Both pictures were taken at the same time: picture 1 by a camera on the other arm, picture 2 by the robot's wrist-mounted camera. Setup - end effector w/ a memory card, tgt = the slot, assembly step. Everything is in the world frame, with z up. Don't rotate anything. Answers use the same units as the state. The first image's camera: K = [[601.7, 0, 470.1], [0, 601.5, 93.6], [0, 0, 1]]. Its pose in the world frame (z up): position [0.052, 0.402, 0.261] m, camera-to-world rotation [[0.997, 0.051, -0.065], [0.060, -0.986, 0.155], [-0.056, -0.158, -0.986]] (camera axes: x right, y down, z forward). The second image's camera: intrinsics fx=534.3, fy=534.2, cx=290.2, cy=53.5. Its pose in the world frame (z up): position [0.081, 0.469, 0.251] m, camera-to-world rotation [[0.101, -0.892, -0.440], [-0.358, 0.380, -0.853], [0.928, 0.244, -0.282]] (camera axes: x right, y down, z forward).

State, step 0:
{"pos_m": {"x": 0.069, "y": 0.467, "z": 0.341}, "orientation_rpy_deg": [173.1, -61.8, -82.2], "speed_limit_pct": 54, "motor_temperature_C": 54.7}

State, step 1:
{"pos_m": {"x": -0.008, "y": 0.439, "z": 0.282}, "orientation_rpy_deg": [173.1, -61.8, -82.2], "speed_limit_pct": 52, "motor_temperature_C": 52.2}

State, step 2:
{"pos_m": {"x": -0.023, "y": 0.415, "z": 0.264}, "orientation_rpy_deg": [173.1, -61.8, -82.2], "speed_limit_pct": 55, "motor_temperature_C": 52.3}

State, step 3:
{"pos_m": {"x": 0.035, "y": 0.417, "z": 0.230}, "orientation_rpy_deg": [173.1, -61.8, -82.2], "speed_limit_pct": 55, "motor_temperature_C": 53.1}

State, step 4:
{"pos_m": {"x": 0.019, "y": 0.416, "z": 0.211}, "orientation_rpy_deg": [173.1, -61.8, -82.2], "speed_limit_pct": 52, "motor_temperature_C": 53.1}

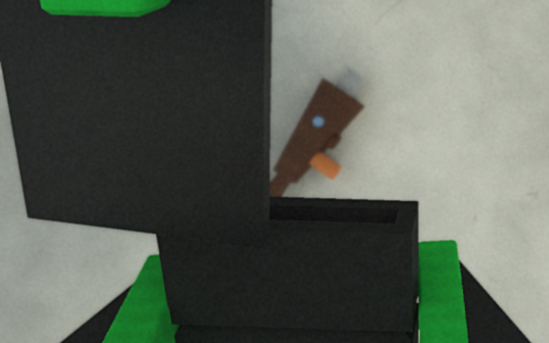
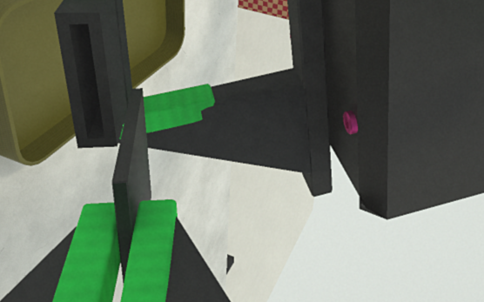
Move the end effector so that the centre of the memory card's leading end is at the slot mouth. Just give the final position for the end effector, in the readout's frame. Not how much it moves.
{"x": 0.030, "y": 0.418, "z": 0.200}
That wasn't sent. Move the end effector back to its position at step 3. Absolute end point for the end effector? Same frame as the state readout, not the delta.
{"x": 0.035, "y": 0.417, "z": 0.230}
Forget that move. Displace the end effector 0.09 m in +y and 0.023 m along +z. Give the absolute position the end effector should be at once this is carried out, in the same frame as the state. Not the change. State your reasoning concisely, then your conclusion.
Now at {"x": 0.019, "y": 0.416, "z": 0.211}
Move by {"x": 0.000, "y": 0.090, "z": 0.023}
x: 0.019 + 0.000 = 0.019
y: 0.416 + 0.090 = 0.506
z: 0.211 + 0.023 = 0.234
Answer: {"x": 0.019, "y": 0.506, "z": 0.234}
